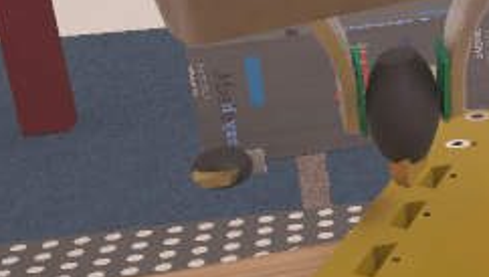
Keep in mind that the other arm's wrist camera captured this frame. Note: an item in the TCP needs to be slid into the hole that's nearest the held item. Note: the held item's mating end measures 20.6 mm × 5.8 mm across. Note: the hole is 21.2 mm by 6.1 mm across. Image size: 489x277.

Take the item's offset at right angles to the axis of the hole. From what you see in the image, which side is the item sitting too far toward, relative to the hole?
The right

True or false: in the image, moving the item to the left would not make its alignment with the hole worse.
True

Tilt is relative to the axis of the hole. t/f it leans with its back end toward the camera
true

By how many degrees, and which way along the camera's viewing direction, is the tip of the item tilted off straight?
4° away from the camera
